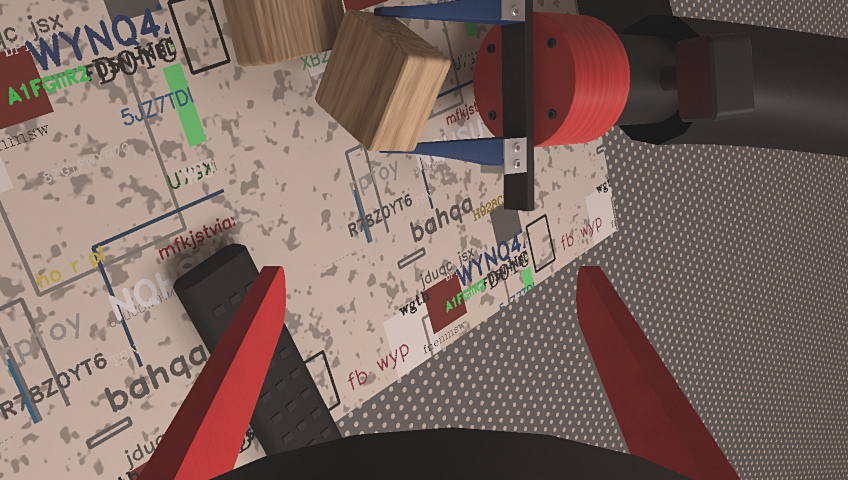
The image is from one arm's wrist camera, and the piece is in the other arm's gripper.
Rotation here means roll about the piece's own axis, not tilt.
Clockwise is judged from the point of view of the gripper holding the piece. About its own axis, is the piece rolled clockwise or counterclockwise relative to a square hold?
Counterclockwise
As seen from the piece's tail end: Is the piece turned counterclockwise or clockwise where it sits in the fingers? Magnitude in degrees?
Counterclockwise, 31 degrees
